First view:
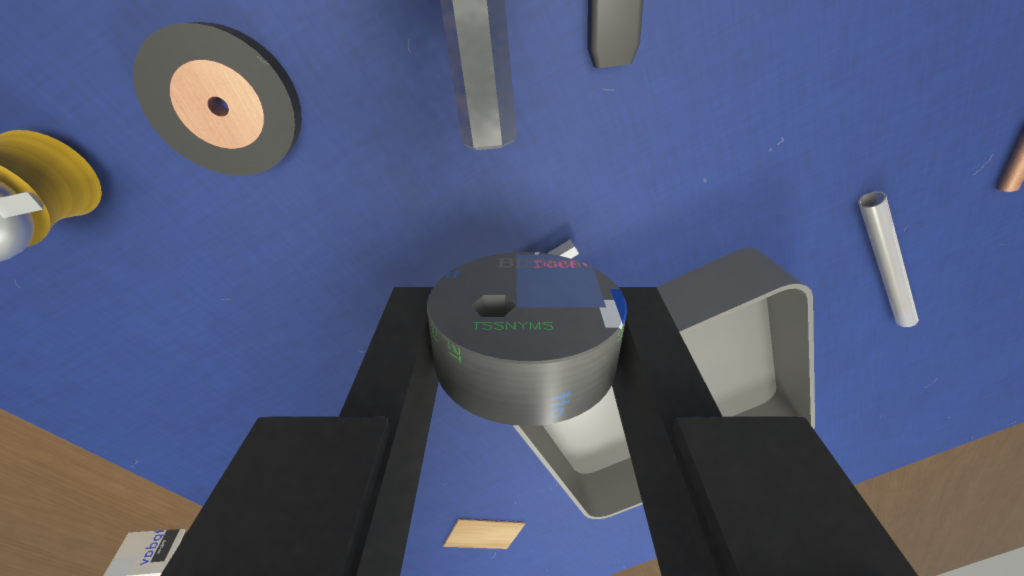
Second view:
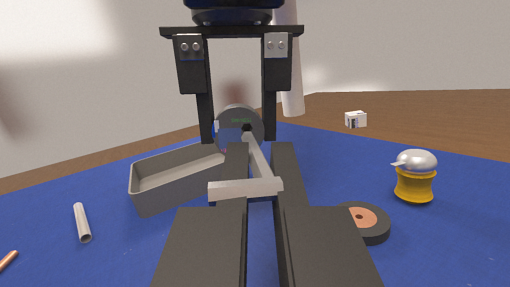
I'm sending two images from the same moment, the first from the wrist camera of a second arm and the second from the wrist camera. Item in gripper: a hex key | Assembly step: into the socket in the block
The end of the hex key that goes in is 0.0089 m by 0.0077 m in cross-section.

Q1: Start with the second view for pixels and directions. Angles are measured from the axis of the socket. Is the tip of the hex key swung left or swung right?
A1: It's swung left.
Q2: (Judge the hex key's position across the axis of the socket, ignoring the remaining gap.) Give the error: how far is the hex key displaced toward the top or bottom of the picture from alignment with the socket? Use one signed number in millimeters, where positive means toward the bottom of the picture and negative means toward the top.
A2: -3.6 mm
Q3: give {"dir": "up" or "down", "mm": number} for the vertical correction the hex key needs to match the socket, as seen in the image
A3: {"dir": "down", "mm": 3.6}
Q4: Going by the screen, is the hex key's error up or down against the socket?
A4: The error is up on the screen.
